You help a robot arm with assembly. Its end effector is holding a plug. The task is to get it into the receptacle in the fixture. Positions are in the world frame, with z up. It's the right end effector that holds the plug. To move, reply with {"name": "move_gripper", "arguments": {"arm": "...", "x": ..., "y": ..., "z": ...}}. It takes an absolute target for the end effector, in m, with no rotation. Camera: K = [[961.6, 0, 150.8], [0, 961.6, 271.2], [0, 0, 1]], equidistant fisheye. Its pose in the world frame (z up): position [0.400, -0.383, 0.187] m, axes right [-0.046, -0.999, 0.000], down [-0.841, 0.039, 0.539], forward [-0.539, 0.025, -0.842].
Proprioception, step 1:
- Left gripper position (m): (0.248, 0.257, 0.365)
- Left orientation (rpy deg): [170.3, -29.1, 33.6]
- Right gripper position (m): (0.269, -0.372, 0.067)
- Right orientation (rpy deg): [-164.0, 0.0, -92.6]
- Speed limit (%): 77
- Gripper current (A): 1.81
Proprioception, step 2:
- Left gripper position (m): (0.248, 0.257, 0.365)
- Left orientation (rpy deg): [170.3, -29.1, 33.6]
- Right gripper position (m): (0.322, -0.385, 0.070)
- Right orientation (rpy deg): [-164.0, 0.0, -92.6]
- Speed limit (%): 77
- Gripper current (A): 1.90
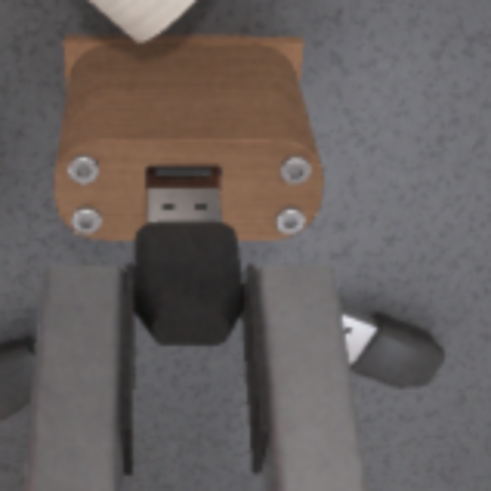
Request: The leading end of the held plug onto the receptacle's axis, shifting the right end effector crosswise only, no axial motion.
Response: {"name": "move_gripper", "arguments": {"arm": "right", "x": 0.322, "y": -0.385, "z": 0.070}}
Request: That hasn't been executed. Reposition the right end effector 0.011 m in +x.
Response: {"name": "move_gripper", "arguments": {"arm": "right", "x": 0.333, "y": -0.385, "z": 0.070}}
